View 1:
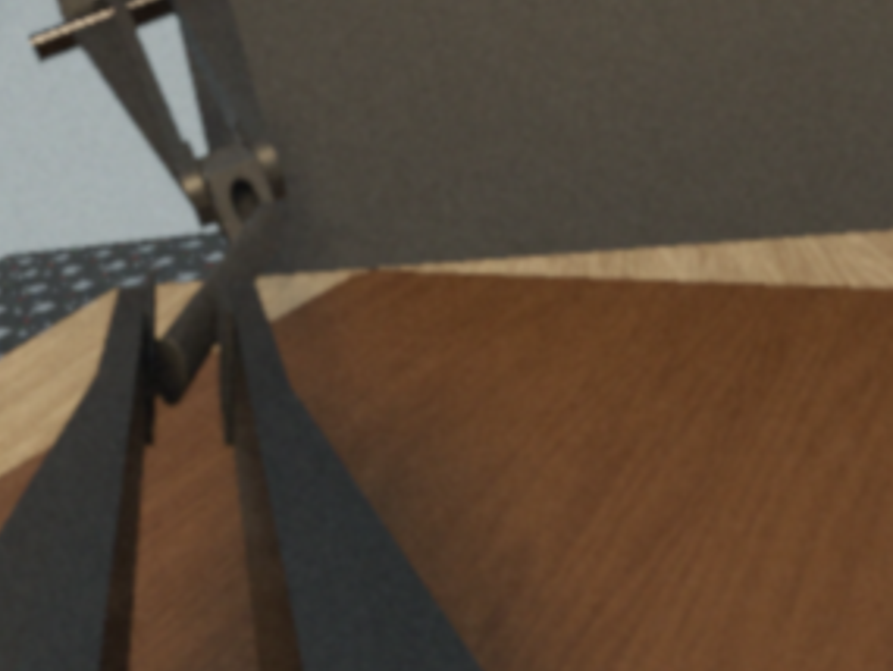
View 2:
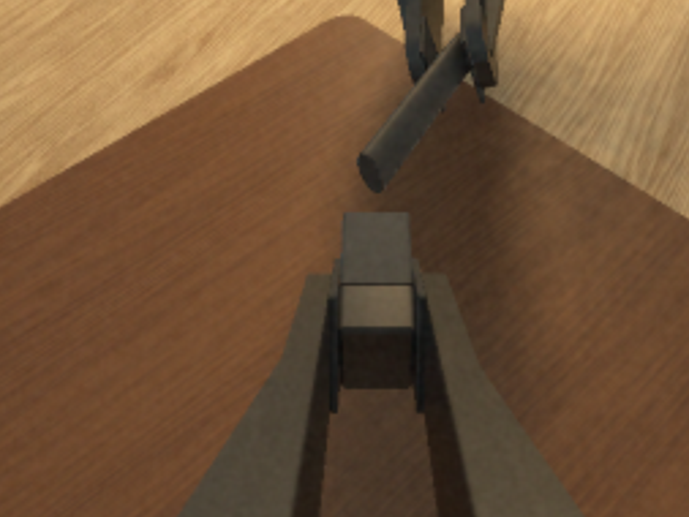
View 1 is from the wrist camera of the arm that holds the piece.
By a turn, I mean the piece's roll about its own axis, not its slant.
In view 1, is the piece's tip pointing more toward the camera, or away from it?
Away
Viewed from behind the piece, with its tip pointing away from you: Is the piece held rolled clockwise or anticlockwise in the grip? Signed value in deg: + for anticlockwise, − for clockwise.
+1
